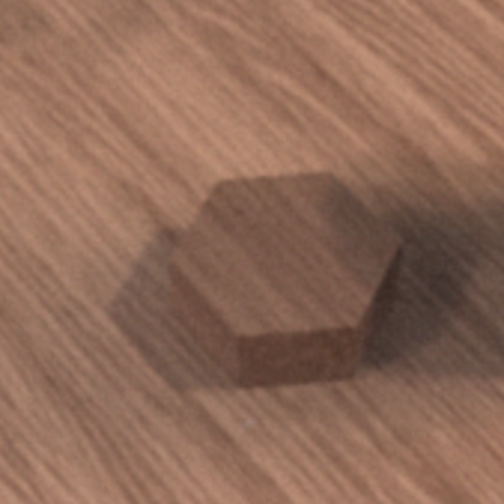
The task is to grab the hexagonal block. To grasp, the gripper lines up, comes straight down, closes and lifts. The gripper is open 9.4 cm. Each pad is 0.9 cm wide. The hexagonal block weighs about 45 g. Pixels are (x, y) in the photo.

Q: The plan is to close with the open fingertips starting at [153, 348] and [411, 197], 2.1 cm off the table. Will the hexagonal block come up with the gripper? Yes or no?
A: Yes
